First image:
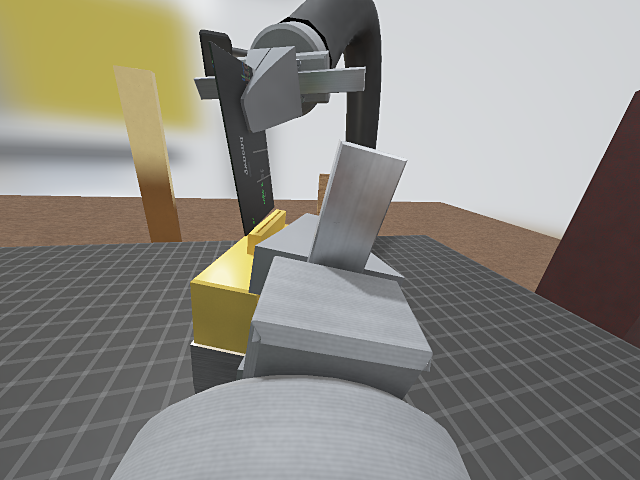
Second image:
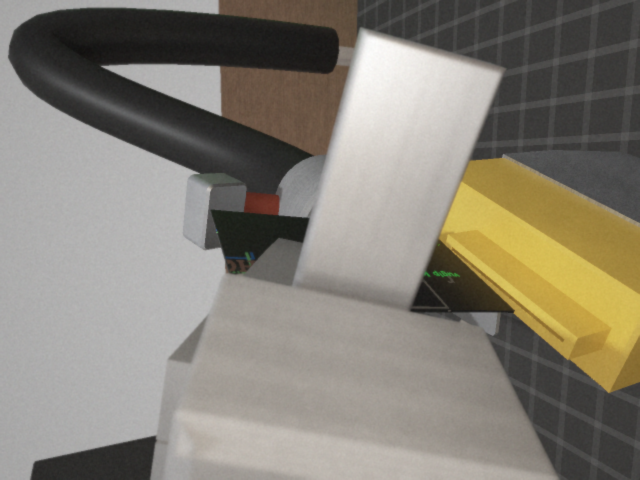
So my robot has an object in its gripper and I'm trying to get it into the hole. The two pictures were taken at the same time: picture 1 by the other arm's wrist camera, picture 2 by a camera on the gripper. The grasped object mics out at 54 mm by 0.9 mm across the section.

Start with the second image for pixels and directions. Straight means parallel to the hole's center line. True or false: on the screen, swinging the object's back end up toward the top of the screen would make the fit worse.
True
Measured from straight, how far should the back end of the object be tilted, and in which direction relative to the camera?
3°, away from the camera
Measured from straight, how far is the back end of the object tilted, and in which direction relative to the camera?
3°, toward the camera
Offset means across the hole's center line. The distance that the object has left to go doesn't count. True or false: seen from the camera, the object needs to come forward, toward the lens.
True
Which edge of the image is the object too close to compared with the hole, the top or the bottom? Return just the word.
top
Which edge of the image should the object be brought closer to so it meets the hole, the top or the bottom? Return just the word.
bottom
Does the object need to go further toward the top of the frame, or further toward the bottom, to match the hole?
Further toward the bottom
